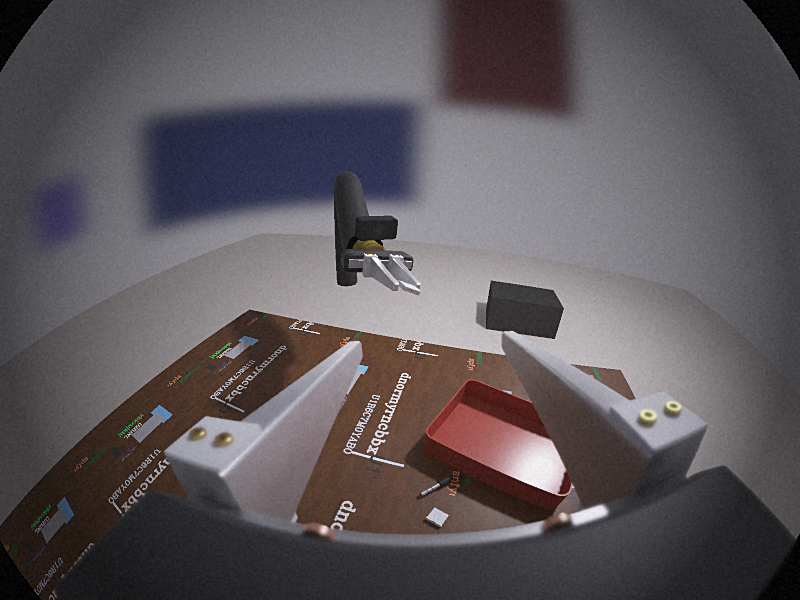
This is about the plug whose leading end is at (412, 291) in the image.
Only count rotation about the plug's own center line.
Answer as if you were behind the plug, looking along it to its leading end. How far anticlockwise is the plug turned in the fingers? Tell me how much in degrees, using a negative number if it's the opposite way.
17.9
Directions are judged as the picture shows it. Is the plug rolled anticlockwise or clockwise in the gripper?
Clockwise
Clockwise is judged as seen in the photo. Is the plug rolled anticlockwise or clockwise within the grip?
Clockwise
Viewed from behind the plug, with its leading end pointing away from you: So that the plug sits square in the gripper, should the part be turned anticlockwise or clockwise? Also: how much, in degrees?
Clockwise, 17.9°
